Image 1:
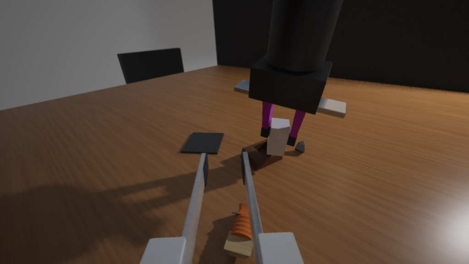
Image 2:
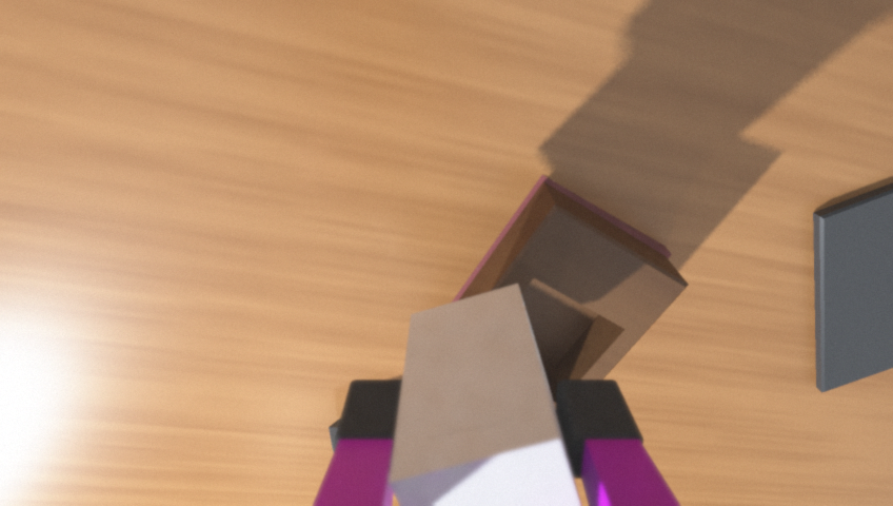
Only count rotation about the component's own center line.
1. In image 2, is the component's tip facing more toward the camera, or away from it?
away
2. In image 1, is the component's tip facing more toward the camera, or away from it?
away
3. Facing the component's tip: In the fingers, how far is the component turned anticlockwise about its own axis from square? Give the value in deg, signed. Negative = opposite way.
-18
